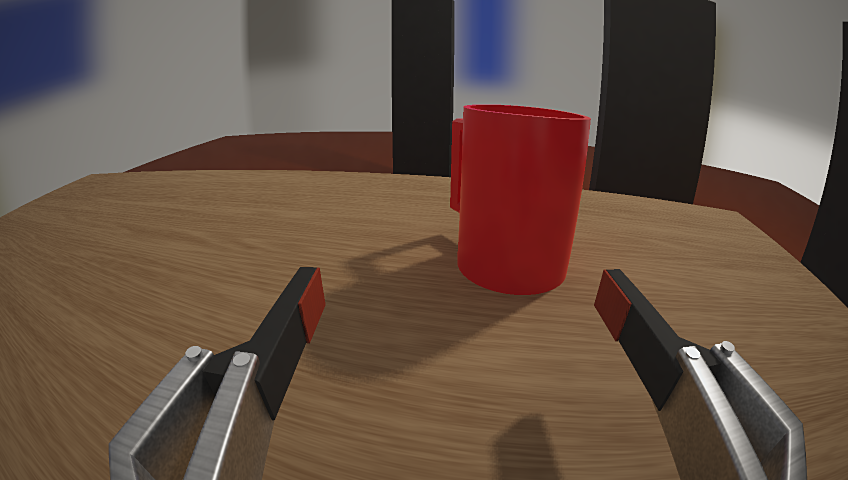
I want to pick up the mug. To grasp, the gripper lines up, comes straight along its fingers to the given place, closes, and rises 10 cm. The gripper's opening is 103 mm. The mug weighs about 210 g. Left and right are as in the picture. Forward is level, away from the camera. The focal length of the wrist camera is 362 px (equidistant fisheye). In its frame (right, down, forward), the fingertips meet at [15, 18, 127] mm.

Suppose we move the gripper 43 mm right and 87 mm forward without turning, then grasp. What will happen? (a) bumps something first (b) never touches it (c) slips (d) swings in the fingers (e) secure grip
e

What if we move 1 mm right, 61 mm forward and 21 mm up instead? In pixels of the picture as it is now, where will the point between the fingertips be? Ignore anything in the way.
[456, 182]

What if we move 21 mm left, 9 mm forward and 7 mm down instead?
[408, 290]
